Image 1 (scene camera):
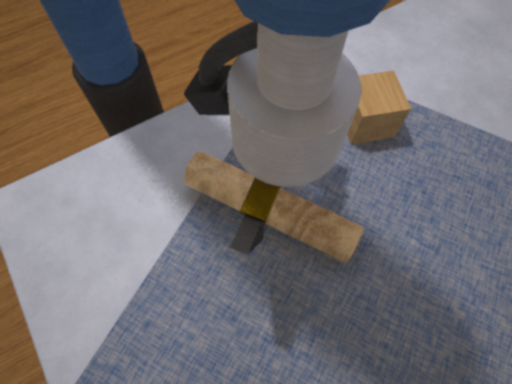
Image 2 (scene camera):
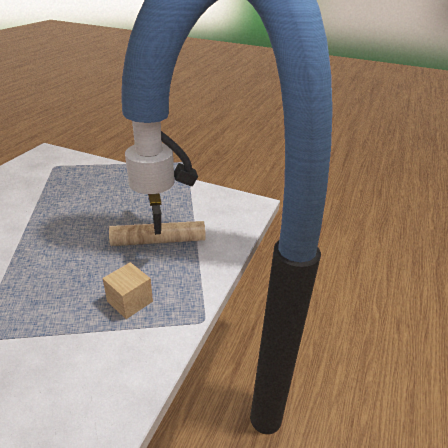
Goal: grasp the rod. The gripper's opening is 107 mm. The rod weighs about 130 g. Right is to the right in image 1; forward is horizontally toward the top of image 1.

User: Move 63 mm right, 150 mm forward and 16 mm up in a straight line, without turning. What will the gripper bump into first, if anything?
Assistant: Nothing
